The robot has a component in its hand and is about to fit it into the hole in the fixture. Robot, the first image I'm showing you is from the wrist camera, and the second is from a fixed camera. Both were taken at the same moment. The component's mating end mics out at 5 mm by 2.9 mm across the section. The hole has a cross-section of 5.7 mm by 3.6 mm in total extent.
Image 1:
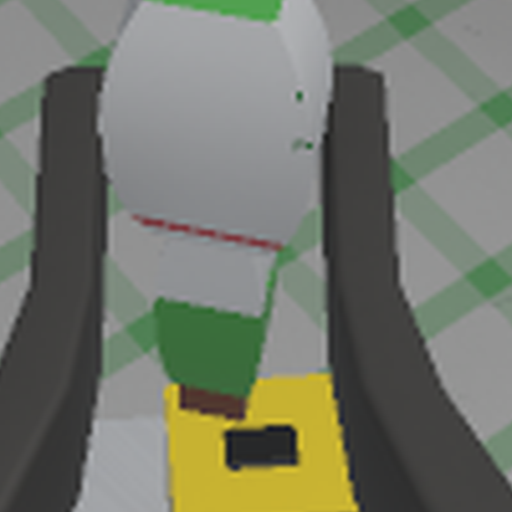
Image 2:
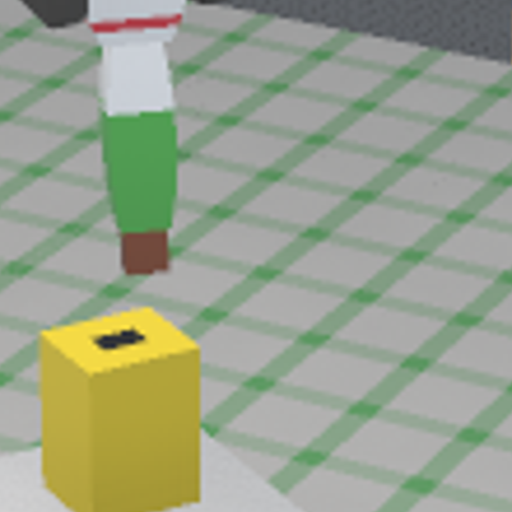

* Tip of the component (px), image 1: [215, 399]
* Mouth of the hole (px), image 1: [261, 447]
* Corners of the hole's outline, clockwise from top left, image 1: [222, 429], [295, 423], [300, 465], [226, 470]
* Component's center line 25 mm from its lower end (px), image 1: [216, 230]
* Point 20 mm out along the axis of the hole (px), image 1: [264, 301]
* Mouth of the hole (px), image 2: [119, 339]
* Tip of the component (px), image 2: [145, 270]
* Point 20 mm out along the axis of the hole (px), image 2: [116, 174]
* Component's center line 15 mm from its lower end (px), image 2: [138, 140]
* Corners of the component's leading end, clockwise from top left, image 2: [121, 268], [164, 263], [169, 272], [126, 276]
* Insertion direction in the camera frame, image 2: [-0.02, 0.83, 0.56]
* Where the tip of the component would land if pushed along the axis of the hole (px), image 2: [146, 332]
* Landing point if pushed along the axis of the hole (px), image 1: [215, 452]
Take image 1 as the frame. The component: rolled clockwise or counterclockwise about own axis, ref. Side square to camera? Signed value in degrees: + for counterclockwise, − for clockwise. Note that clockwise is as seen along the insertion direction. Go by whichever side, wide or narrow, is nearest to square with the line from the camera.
-12
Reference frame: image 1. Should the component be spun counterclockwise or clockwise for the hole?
Counterclockwise
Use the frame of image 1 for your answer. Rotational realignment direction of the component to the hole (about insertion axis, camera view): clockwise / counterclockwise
counterclockwise
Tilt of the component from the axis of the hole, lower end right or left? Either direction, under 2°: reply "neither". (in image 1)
neither
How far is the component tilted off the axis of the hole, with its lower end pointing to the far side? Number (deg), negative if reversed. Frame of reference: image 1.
5
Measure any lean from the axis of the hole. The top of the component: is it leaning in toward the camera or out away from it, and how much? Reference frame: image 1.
In toward the camera, 5 degrees
